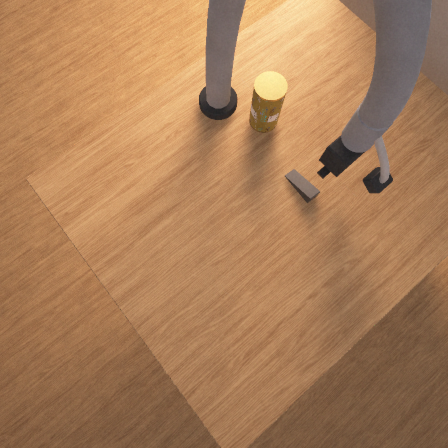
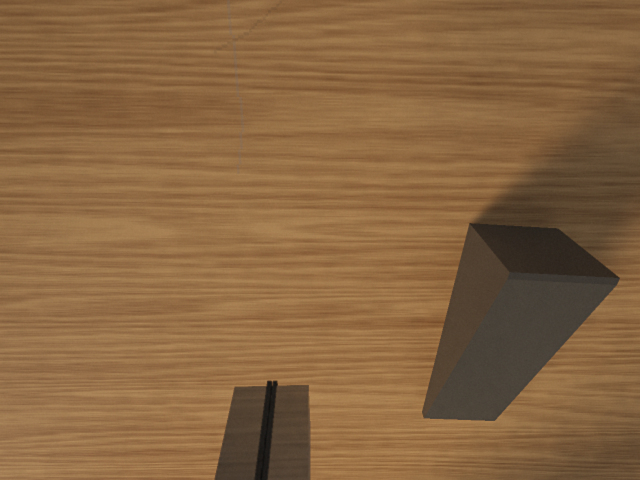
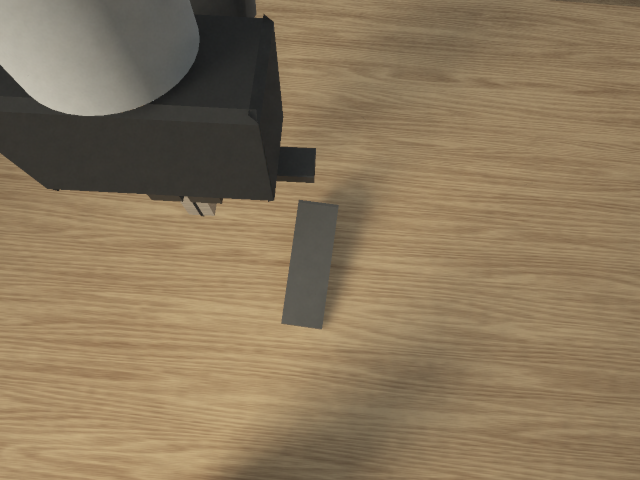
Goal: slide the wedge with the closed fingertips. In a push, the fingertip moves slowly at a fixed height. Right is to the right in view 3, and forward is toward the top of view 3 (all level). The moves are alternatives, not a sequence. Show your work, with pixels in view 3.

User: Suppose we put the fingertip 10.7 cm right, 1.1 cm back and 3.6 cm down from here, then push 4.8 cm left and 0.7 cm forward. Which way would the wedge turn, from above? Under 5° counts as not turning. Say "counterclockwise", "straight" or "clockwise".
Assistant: Center of mass: [312, 251]
Path: [370, 246] to [301, 237]
Looking along the push, its line passes 0.9 cm right of the center of mass.
Pushing on the right turns it counterclockwise.
Answer: counterclockwise

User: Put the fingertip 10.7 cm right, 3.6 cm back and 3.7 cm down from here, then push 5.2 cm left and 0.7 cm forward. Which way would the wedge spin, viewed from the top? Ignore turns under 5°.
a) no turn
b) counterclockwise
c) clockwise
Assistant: Center of mass: [312, 251]
Path: [372, 281] to [294, 271]
Looking along the push, its line passes 1.6 cm left of the center of mass.
Pushing on the left turns it clockwise.
Answer: c

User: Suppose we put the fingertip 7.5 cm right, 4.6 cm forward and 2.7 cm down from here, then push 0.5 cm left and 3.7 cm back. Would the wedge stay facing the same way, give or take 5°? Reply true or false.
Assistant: Center of mass: [312, 251]
Path: [324, 168] to [317, 214]
The line of the push goes through the center of mass.
That leaves almost no lever to turn it.
Answer: true
